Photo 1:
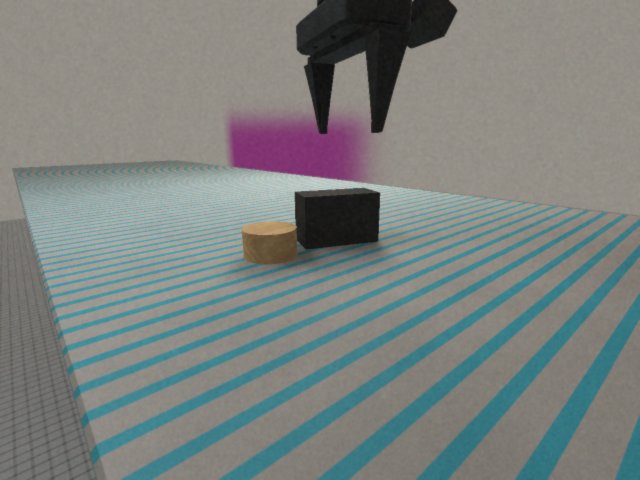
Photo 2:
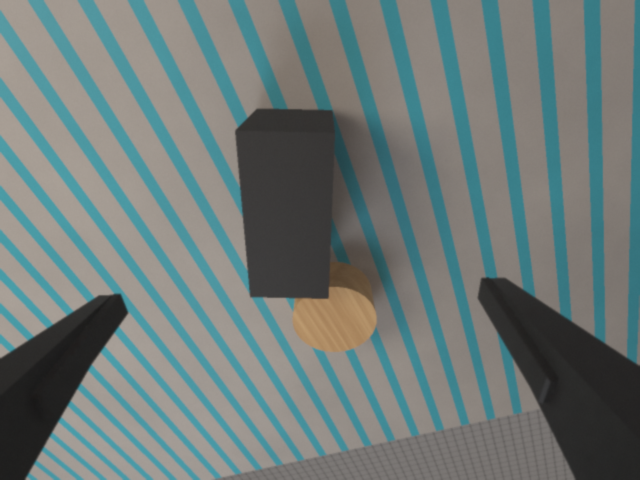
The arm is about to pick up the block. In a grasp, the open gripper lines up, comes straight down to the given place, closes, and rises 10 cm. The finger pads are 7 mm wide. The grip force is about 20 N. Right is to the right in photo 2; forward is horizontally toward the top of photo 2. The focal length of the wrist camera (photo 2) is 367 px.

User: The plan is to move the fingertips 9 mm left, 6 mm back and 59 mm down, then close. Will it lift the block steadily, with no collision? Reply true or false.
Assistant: true

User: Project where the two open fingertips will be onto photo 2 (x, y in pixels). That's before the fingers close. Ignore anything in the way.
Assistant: (174, 224) and (398, 212)

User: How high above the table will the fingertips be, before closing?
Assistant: 39 mm
